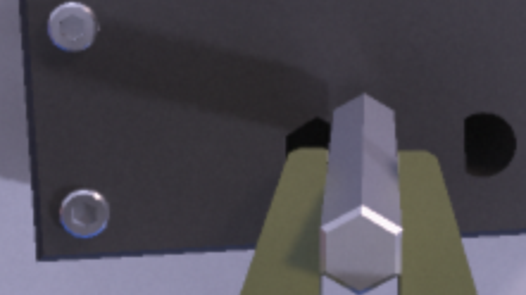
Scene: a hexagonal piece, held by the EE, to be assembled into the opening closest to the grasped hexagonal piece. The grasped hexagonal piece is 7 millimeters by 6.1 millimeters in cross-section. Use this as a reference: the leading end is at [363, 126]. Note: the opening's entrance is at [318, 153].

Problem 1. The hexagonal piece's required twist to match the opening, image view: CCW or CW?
CCW
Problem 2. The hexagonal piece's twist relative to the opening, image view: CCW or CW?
CW
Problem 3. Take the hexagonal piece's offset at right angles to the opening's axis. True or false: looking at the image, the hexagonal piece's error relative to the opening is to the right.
True
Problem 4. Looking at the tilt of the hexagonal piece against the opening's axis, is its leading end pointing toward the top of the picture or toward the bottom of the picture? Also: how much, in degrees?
1 degree down
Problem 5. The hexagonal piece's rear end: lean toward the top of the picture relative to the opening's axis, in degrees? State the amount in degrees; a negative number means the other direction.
1
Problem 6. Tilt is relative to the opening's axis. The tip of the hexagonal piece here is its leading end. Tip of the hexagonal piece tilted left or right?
Right
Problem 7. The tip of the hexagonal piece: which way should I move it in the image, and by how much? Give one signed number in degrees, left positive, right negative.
5°
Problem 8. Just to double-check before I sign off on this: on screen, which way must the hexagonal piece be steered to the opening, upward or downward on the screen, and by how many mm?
Downward, 4 mm
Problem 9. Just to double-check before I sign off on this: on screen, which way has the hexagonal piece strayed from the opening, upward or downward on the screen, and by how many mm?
Upward, 4 mm
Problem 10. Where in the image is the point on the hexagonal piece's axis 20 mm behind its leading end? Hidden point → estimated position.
[362, 168]
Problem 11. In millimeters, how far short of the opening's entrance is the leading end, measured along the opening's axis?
Hard to tell from nearly end-on: about 0 to 12 mm. A side view would settle it.
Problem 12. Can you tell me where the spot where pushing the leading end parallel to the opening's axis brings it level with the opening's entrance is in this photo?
[359, 115]
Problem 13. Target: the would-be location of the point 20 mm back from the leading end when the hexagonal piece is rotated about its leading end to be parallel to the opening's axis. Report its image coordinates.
[380, 171]
